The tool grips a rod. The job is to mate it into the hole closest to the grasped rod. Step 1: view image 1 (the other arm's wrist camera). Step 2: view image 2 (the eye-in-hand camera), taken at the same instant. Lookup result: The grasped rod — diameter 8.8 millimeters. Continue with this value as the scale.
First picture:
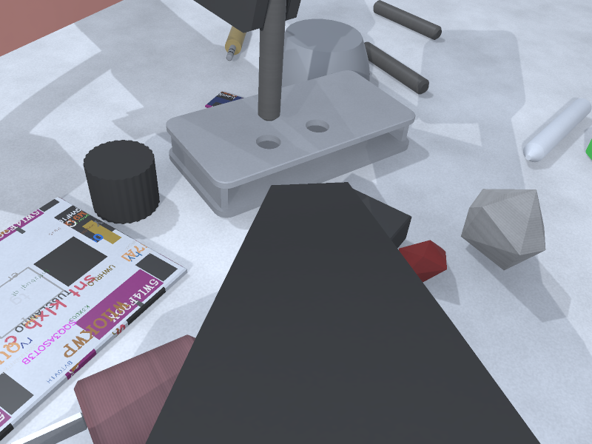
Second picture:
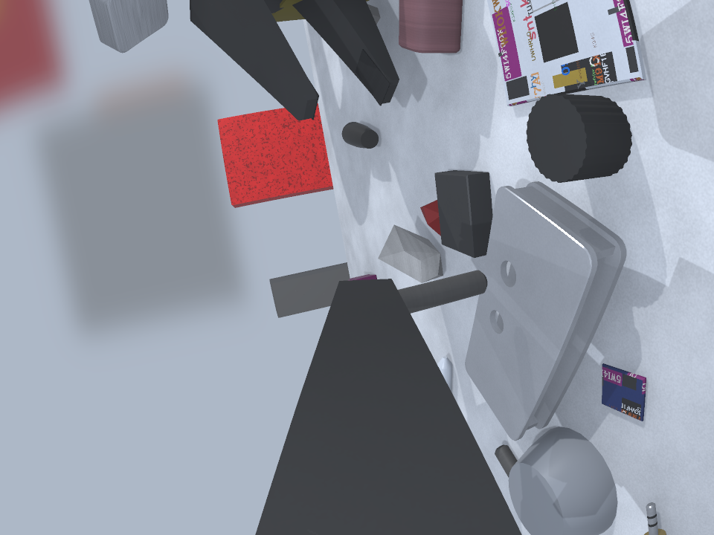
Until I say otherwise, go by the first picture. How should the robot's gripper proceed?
It's lined up and straight, so slide it straight in.
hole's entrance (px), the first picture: (268, 141)
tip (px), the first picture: (268, 117)
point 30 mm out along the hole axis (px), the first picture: (271, 74)
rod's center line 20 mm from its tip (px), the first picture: (270, 70)
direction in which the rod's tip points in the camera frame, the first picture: [-0.07, 0.74, 0.67]
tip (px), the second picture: (483, 280)
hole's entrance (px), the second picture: (508, 273)
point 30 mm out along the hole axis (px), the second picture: (438, 292)
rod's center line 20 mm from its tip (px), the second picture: (434, 293)
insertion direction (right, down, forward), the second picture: [0.95, -0.21, 0.23]
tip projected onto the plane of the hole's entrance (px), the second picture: (508, 274)
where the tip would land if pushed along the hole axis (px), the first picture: (267, 141)
